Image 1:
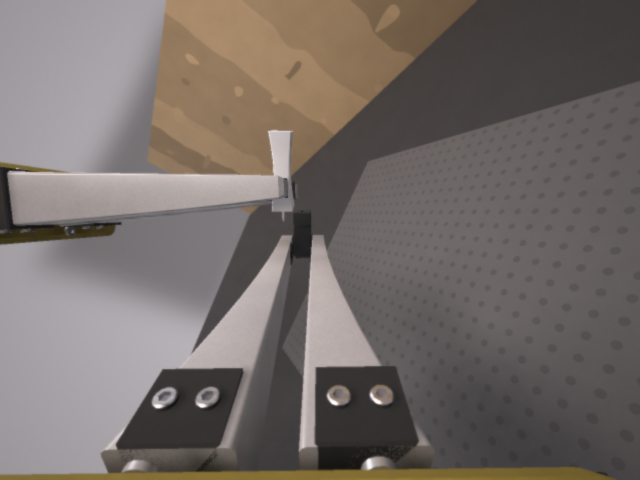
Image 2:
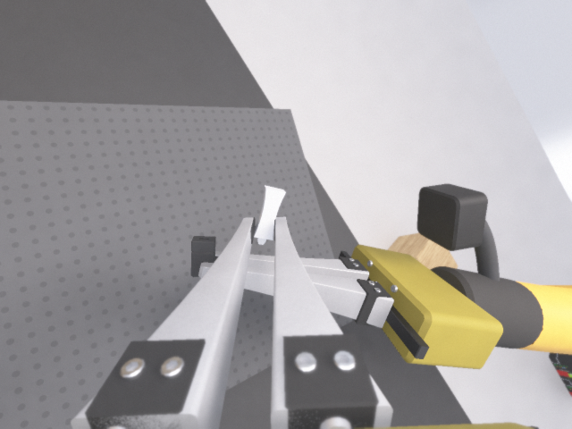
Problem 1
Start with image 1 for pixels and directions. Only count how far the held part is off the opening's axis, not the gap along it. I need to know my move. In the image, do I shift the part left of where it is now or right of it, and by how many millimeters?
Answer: Right of it, 8.6 mm
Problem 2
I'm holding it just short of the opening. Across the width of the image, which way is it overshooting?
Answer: To the left.
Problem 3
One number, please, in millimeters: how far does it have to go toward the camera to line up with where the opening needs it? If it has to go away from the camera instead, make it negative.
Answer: -32.6 mm
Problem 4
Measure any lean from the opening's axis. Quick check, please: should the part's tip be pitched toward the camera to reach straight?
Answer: Yes
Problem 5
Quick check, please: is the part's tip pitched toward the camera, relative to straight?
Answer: No
